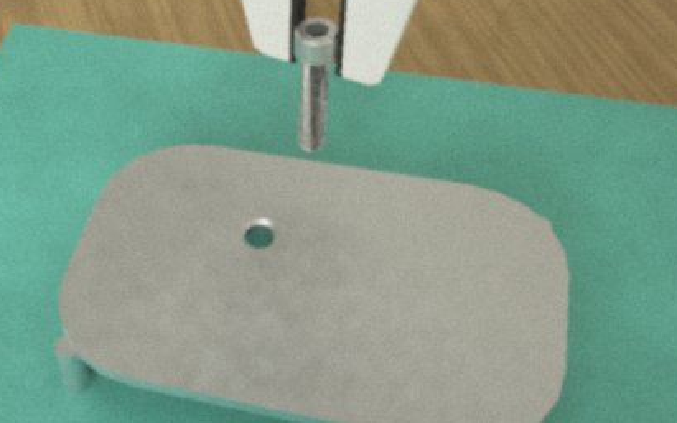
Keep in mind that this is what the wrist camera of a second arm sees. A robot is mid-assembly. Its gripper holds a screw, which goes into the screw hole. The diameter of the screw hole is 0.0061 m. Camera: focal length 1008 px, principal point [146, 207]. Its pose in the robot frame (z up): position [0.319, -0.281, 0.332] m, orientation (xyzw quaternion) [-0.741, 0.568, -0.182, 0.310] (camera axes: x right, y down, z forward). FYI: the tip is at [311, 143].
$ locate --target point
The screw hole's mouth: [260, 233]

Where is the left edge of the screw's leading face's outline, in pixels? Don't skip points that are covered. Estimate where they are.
[298, 143]
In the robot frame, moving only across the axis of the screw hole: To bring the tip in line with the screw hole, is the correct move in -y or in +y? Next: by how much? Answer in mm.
+y, 7.4 mm
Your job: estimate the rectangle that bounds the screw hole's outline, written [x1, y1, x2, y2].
[244, 221, 275, 244]
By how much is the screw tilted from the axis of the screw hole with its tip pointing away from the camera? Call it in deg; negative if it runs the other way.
0
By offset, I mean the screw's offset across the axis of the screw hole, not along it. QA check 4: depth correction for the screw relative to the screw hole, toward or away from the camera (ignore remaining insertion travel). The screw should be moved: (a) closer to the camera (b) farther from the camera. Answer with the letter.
a
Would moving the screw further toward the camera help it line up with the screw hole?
Yes
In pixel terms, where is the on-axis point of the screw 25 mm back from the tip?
[316, 42]
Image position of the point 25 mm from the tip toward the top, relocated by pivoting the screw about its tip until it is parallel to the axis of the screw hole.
[316, 42]
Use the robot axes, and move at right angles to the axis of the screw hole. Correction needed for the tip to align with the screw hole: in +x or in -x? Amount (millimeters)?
-x, 12.2 mm
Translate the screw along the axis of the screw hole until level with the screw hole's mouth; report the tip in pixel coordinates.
[308, 195]
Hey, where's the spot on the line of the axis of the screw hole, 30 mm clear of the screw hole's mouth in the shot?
[260, 124]
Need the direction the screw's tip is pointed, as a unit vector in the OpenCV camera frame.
[0.08, 0.67, 0.74]
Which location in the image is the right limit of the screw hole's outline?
[275, 233]
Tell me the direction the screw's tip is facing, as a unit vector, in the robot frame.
[0.00, 0.00, -1.00]
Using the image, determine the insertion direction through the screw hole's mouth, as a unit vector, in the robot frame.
[0.00, 0.00, -1.00]
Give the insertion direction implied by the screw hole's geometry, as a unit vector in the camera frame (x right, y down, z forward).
[0.08, 0.67, 0.74]
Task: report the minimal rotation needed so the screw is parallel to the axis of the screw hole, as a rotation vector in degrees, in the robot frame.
[0, 0, 0]
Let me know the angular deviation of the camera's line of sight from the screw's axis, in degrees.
45°
